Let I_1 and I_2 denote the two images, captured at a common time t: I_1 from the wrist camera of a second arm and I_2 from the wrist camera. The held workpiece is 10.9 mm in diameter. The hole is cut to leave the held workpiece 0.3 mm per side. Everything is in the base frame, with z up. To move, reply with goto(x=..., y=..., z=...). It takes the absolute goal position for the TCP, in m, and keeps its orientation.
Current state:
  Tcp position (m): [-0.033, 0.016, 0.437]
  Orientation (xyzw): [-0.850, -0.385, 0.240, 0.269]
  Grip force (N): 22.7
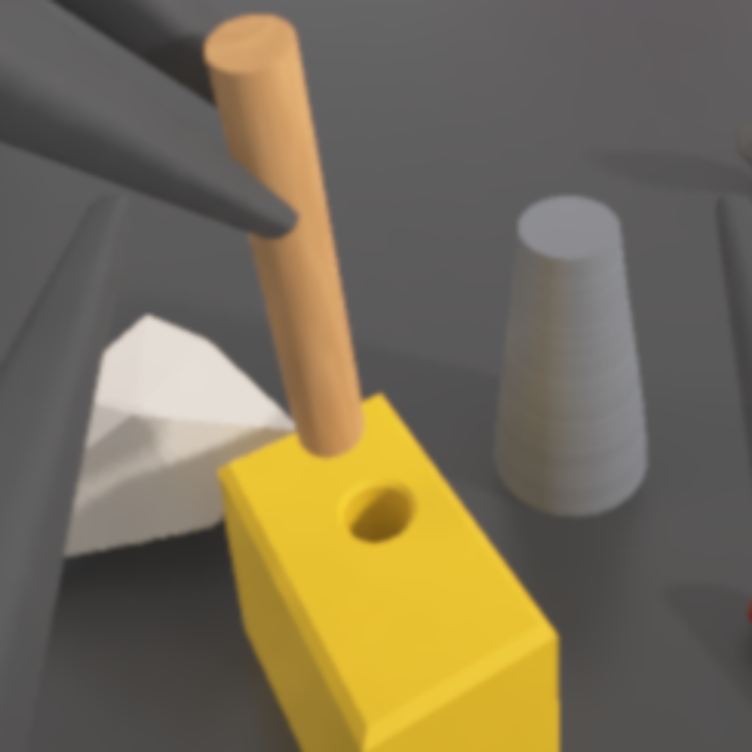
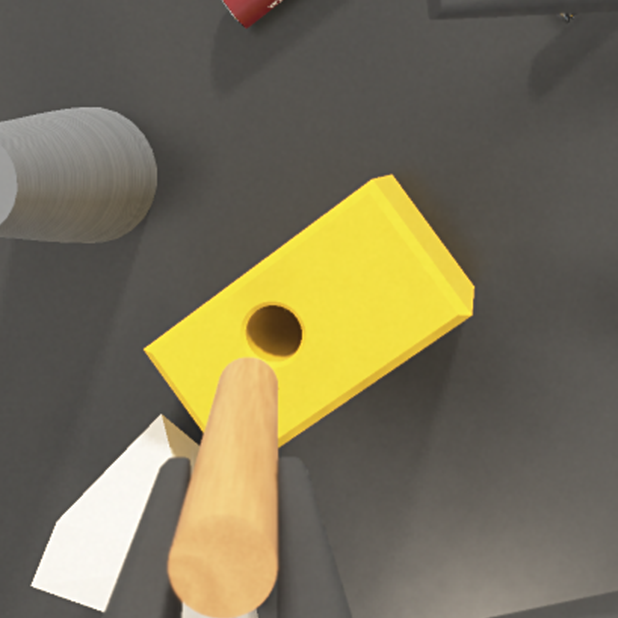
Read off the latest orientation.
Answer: [-0.850, -0.385, 0.240, 0.269]

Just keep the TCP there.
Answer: goto(x=-0.033, y=0.016, z=0.437)
